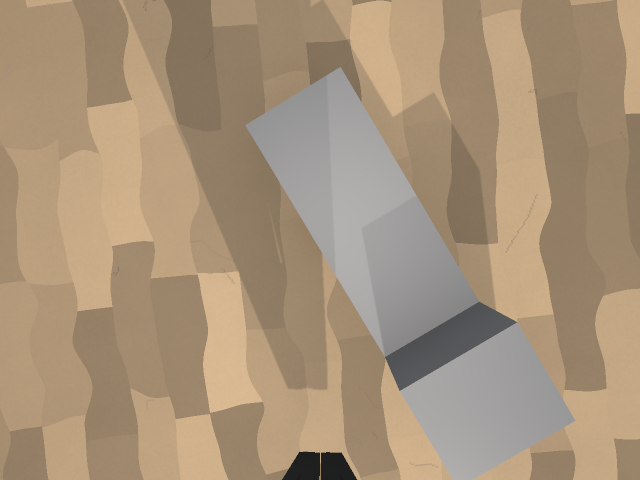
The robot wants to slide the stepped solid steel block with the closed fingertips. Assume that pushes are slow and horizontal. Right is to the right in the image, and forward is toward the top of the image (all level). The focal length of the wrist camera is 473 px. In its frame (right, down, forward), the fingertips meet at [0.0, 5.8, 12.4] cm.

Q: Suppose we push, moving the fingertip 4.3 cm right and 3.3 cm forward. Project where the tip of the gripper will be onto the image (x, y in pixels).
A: [489, 339]

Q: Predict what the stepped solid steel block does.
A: It slides, and turns counterclockwise by about 40° (seen from above).

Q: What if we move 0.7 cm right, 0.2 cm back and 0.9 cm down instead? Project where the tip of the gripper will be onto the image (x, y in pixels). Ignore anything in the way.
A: [343, 452]
